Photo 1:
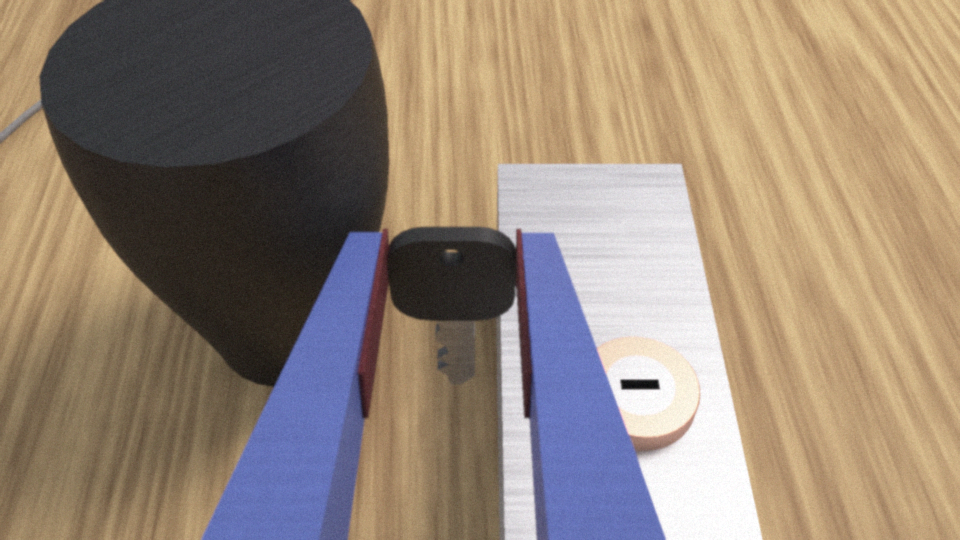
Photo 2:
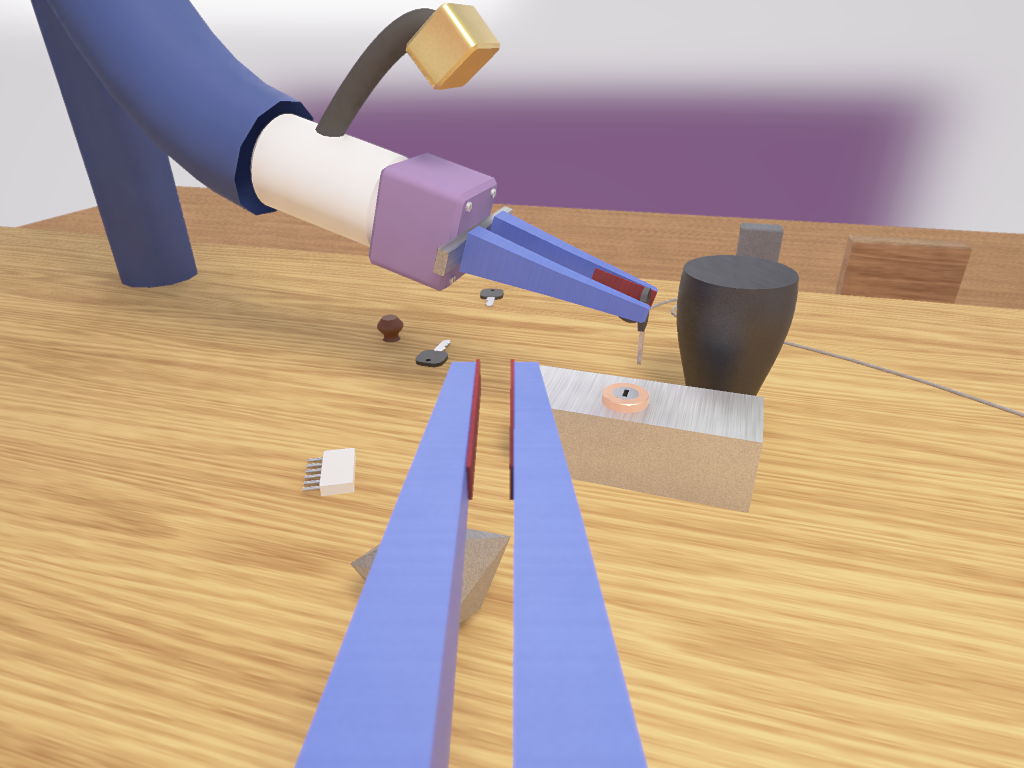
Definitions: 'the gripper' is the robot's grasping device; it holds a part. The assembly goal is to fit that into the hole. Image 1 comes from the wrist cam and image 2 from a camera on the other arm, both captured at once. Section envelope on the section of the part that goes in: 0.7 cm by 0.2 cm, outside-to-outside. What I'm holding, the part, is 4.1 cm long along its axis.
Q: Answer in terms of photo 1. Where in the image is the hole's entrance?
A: [640, 384]

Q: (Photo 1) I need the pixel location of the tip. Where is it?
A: [456, 379]

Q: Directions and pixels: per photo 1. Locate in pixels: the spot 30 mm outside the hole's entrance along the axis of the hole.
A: [666, 285]

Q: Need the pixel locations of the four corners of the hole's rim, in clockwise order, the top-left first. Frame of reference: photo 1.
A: [619, 379], [658, 379], [660, 390], [621, 390]

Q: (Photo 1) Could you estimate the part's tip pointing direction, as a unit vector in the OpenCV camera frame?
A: [0.00, 0.64, 0.77]

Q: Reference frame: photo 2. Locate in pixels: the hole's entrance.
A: [625, 393]

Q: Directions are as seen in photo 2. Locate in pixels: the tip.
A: [639, 363]

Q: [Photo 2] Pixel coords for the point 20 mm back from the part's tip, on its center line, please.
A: [642, 329]

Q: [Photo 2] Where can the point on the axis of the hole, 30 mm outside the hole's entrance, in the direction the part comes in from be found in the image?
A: [630, 337]

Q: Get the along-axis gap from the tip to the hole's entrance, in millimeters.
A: 0

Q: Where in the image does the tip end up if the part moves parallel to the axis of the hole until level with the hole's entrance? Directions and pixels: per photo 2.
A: [639, 364]

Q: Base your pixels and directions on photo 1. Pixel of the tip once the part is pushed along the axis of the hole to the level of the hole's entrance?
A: [456, 380]

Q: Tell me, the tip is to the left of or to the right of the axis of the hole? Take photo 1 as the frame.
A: left

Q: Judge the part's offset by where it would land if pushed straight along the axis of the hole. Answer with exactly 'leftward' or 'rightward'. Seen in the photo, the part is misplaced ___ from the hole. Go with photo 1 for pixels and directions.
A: leftward

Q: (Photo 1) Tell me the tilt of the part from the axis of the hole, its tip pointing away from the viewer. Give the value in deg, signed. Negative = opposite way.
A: 0.0

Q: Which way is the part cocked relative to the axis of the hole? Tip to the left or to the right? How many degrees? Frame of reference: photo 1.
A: 0.0°

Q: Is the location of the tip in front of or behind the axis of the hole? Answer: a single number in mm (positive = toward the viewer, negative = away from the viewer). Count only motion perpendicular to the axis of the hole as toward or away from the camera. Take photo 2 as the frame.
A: -34

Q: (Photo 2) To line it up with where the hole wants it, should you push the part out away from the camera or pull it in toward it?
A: Pull in
